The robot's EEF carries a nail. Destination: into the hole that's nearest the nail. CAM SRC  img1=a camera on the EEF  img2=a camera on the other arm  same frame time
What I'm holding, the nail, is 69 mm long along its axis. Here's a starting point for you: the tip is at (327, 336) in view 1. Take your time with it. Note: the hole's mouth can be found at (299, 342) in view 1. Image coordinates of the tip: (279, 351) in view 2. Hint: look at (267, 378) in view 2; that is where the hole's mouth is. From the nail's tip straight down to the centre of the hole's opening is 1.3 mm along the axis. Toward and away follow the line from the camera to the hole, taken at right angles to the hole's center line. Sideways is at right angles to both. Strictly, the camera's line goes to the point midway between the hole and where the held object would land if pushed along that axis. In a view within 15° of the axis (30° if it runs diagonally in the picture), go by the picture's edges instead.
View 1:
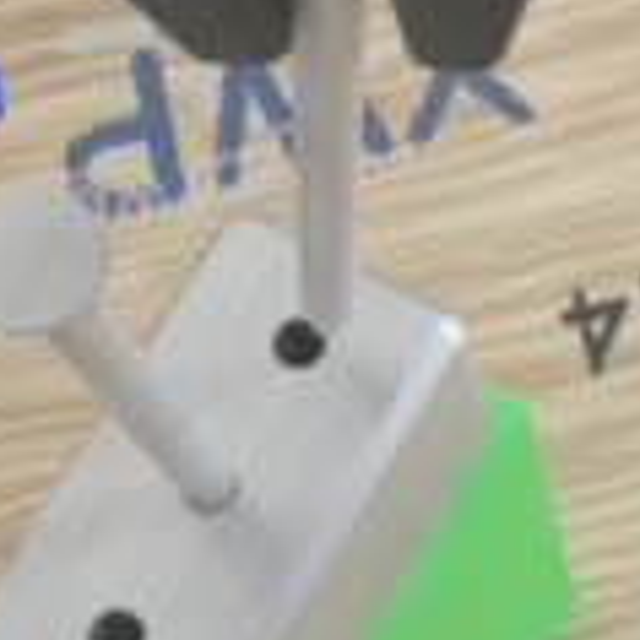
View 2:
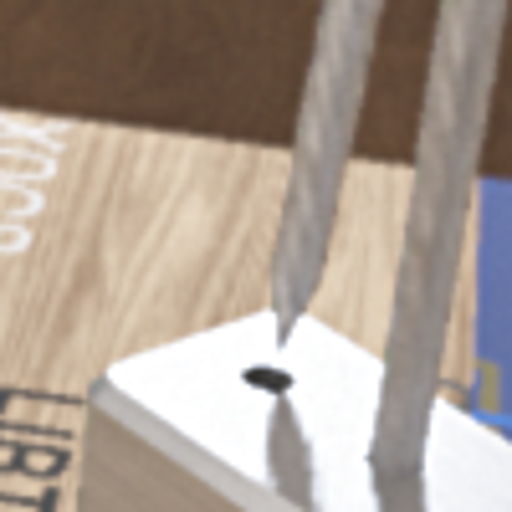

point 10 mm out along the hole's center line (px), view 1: (274, 294)
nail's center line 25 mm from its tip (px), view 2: (339, 67)
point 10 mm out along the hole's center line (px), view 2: (282, 274)
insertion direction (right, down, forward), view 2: [-0.08, 0.86, 0.50]
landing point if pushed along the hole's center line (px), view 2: (277, 364)
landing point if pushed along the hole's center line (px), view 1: (330, 342)
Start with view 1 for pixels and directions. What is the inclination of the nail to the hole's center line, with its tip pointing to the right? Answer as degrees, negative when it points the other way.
-10
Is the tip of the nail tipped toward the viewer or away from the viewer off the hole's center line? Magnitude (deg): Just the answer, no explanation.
away, 6 deg
